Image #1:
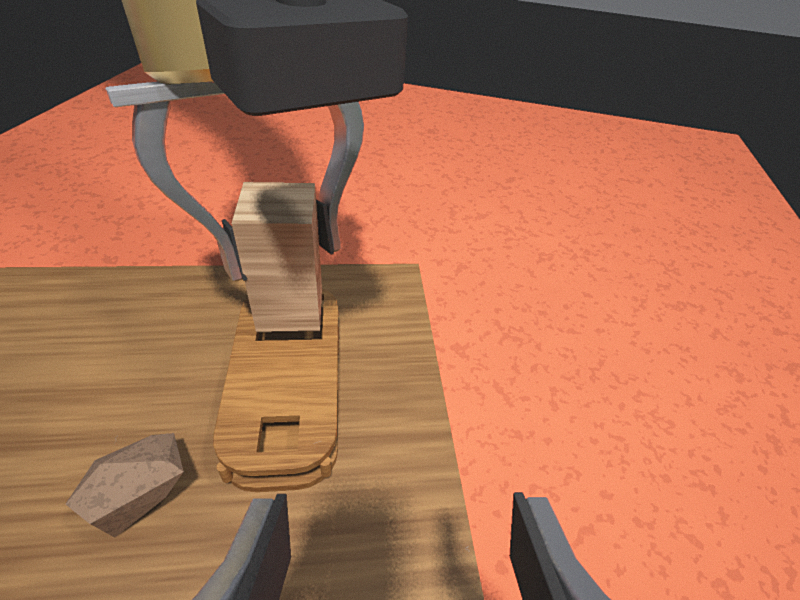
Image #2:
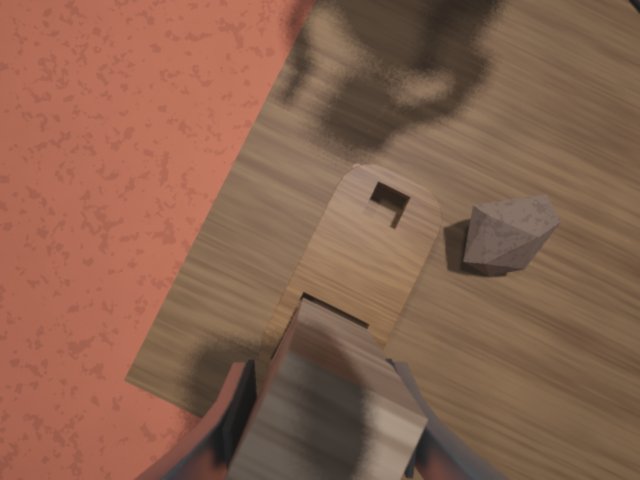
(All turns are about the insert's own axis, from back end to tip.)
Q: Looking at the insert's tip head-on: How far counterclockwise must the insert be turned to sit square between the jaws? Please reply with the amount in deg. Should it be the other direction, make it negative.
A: -26.6
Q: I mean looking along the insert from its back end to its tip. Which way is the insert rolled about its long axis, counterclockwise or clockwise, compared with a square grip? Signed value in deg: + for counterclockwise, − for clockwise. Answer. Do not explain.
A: -26.6
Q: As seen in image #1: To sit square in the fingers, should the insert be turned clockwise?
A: no
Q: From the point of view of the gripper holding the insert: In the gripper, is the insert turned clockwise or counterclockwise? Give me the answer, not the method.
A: clockwise
